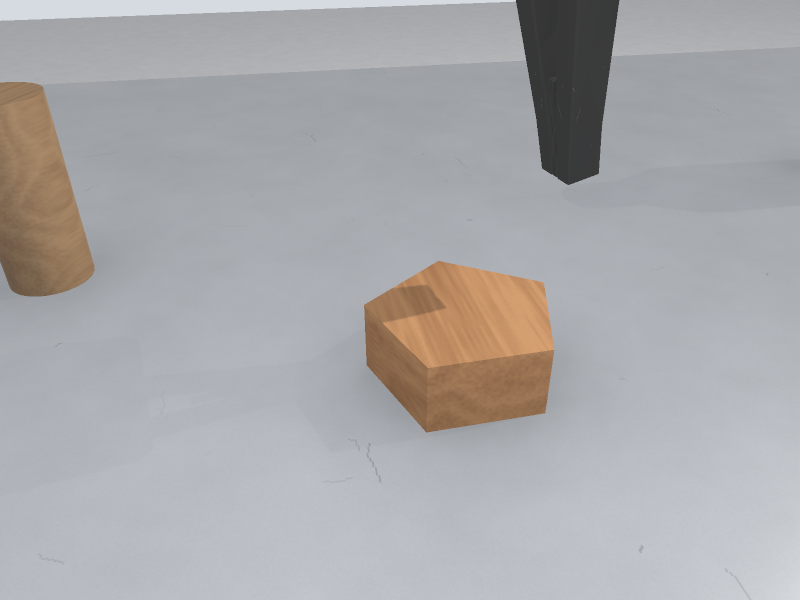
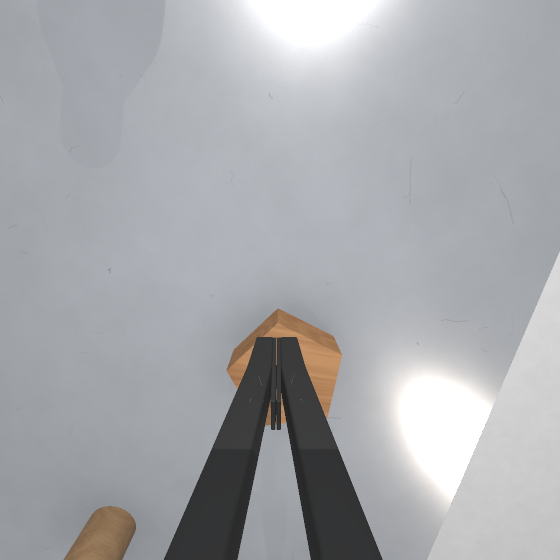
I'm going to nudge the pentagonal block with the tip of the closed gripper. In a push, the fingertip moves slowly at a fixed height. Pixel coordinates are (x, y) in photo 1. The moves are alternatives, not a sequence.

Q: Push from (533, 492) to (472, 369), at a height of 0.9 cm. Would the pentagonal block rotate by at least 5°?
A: No.

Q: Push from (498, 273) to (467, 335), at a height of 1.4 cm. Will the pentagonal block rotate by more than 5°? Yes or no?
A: No

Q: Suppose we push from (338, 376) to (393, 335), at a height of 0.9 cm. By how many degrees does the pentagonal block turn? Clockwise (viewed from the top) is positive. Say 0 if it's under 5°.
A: 22

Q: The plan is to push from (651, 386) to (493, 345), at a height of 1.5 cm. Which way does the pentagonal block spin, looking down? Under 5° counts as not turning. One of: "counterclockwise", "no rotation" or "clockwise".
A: no rotation
